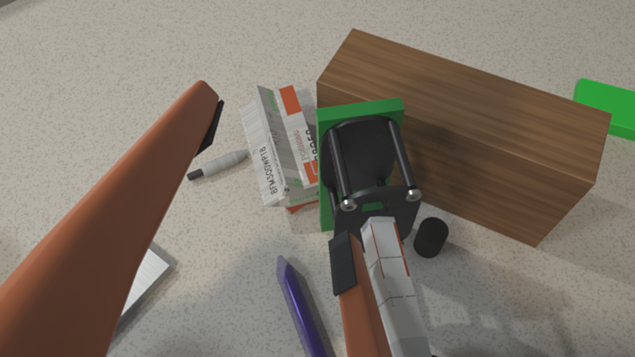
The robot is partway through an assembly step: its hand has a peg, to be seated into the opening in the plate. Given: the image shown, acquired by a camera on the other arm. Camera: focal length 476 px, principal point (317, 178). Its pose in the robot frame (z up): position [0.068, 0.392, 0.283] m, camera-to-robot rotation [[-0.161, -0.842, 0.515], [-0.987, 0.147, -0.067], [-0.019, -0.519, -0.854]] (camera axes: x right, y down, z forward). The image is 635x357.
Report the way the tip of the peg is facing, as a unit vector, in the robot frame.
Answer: [1.00, 0.00, 0.02]
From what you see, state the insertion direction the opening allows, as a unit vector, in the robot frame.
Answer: [1.00, 0.00, 0.00]
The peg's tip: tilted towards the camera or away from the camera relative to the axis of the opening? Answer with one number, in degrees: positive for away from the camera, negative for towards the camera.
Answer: -1
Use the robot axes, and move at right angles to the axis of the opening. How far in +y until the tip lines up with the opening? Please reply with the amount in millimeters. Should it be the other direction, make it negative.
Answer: -0.7
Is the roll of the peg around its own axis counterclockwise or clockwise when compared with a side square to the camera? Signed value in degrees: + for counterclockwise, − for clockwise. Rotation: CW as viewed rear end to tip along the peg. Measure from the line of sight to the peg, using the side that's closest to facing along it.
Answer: -28
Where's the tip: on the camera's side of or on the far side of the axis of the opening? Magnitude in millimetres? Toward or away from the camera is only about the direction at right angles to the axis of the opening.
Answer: 0.7 mm to the far side
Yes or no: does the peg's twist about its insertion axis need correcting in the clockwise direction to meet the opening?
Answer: No
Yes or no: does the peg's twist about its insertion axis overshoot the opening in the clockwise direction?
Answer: Yes
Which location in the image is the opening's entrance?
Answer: (375, 208)
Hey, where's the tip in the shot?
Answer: (376, 221)
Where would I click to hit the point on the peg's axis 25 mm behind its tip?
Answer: (390, 278)
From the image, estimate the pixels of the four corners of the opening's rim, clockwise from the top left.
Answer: (362, 204), (390, 200), (387, 212), (361, 216)
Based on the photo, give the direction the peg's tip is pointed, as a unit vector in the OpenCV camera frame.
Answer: [-0.16, -0.85, 0.50]
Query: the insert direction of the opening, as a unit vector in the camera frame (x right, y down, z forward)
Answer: [-0.16, -0.84, 0.52]
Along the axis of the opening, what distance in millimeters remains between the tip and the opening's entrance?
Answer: 5.9 mm
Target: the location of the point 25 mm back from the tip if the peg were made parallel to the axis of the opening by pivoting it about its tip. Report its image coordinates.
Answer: (390, 277)
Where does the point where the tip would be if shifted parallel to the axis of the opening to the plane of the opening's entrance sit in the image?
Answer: (373, 209)
